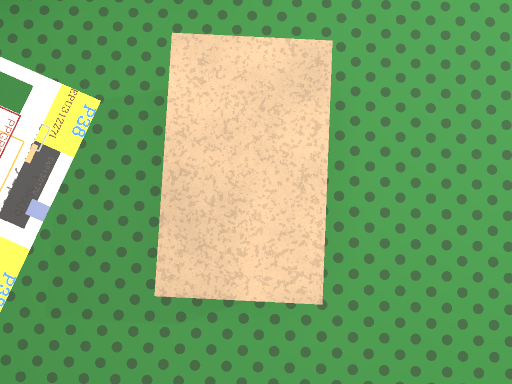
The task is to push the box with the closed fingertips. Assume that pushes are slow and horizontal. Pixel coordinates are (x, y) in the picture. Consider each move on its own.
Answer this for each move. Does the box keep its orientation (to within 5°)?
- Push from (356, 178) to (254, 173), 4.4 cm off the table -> Yes
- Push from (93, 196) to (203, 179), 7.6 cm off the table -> Yes
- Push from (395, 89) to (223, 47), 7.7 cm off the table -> No
